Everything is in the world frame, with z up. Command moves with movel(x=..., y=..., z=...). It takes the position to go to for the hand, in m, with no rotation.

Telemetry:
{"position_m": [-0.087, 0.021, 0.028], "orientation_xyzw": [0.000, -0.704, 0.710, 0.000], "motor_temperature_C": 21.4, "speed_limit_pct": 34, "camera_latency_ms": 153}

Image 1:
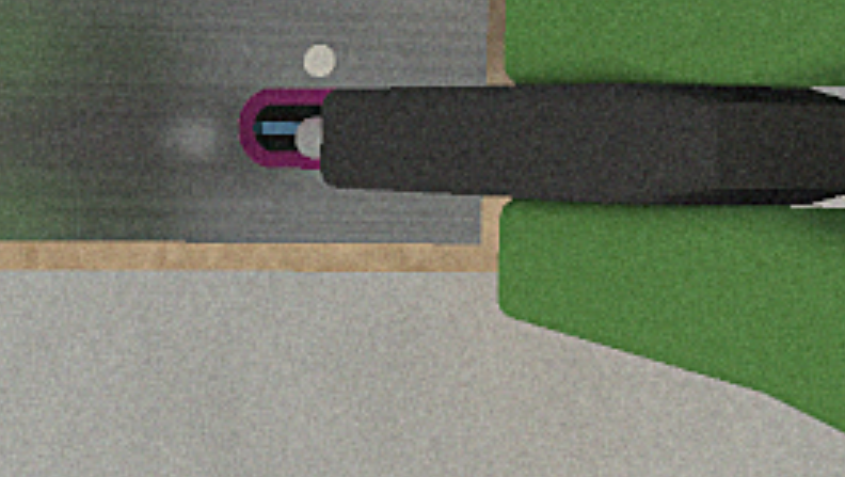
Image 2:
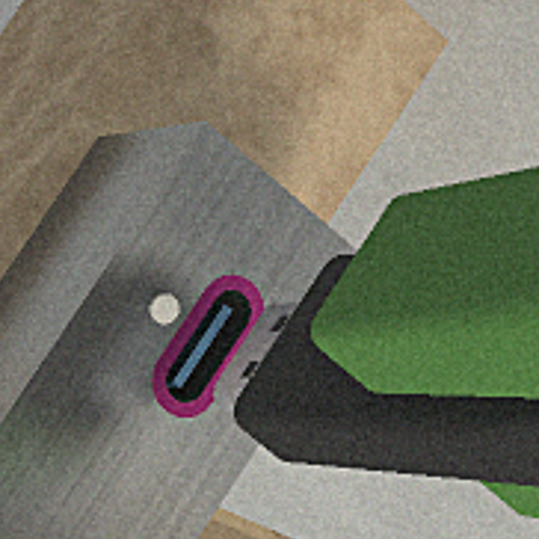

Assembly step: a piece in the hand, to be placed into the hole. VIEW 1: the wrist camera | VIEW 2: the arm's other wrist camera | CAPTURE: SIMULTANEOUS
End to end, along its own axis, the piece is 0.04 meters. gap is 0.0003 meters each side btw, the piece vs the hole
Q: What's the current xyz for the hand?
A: [-0.087, 0.021, 0.028]
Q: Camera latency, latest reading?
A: 153 ms
